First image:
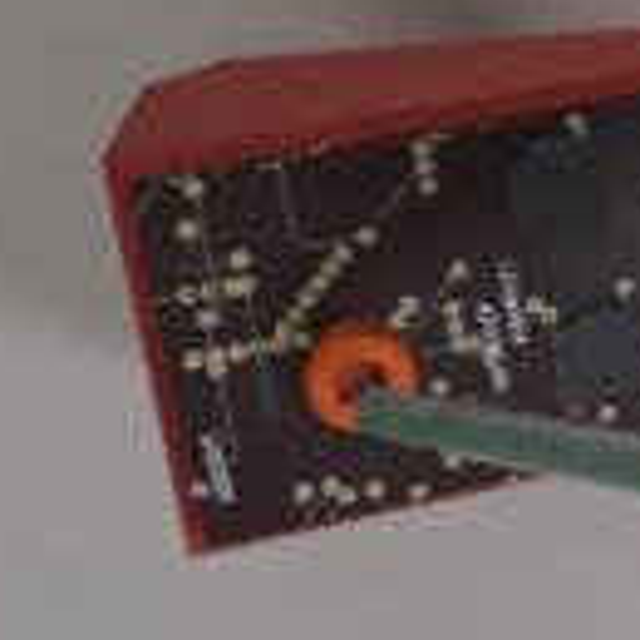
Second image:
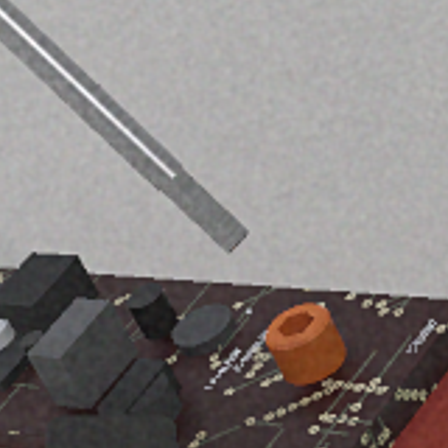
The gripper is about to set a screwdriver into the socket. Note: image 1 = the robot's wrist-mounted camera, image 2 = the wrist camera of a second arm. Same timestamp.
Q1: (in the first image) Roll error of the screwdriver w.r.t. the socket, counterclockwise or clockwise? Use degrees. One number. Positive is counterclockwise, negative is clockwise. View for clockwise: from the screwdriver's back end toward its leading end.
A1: -5
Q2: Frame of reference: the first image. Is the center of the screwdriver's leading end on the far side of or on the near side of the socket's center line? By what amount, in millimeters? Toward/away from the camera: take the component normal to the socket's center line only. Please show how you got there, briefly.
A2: The first image: leading end at (373, 411), socket at (361, 384)
The second image: leading end at (239, 243), socket at (295, 324)
Let g be the gap along the axis, d the offset away from the first image's camera, and s the offset to the right in the first image
s ≈ 0.8 mm
In the first image it looks 1.9 mm out along the axis: 0.26 g + 0.96 d - 0.01 s = 1.9
In the second image it looks 10.4 mm out along the axis: 0.85 g + 0.27 d + 0.45 s = 10.4
Solving: g = 12.2 mm, d = -1.3 mm
Answer: 1.3 mm to the near side
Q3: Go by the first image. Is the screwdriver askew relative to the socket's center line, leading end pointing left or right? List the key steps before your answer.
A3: Leading end at (373, 411)
20 mm back along its center line: (537, 443)
If it were straight, that would be at (375, 497)
The difference has a component of 164.1 px right
At about 16.41 px/mm, that's 164.1 / 16.41 = 10.0 mm
Its back end leans asin(10.0 / 20) = 30° that way, so its leading end points left
Answer: left
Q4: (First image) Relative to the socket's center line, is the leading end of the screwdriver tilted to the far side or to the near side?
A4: far side
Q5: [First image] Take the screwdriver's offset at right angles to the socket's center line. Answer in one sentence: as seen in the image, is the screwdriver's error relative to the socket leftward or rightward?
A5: Its error is rightward.
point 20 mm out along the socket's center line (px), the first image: (361, 461)
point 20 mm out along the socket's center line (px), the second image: (224, 178)
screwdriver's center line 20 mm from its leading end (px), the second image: (101, 112)
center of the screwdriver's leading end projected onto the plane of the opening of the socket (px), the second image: (282, 330)
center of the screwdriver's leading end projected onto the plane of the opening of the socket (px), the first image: (373, 366)
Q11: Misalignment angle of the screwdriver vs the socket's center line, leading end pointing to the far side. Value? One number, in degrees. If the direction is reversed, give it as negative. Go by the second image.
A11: -24
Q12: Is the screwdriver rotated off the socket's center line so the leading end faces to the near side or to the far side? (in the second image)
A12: near side
